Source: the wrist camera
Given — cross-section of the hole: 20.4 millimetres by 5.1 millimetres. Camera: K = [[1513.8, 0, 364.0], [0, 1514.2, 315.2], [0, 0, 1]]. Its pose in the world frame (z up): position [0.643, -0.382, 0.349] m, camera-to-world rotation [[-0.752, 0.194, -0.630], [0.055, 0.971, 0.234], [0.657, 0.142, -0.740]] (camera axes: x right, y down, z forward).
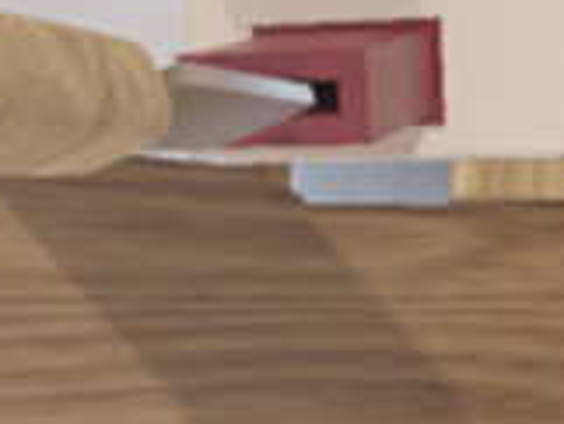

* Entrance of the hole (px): [271, 99]
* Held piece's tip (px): [268, 121]
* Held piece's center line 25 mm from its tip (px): [218, 117]
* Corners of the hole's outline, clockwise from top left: [204, 84], [337, 79], [339, 115], [207, 119]
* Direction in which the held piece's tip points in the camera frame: [0.19, -0.10, 0.98]
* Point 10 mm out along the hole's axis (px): [248, 107]
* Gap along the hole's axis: 5 mm
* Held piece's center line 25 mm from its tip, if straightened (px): [204, 145]
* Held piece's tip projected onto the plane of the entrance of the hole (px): [279, 117]
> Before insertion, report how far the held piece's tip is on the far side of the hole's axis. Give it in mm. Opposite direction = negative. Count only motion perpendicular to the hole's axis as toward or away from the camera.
0
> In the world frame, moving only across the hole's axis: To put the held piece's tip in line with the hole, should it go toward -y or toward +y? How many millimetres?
3 mm -y
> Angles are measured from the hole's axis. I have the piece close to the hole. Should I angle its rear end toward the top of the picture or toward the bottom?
Bottom
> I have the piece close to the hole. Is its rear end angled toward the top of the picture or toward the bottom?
Top
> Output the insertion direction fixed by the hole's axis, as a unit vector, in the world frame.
[-0.83, 0.00, -0.55]
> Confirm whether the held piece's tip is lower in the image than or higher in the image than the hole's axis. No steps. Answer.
Lower
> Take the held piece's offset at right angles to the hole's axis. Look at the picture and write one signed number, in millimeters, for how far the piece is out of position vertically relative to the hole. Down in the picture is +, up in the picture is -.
+3 mm
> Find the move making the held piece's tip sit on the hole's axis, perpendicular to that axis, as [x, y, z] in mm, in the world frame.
[0.6, -2.6, -0.9]
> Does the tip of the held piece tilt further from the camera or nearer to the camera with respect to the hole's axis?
Further
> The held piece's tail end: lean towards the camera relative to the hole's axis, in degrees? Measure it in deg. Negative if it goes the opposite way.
7
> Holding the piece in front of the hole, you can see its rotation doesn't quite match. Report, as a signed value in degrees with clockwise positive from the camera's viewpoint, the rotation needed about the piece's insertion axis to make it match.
+21 degrees
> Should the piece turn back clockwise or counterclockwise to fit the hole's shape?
clockwise
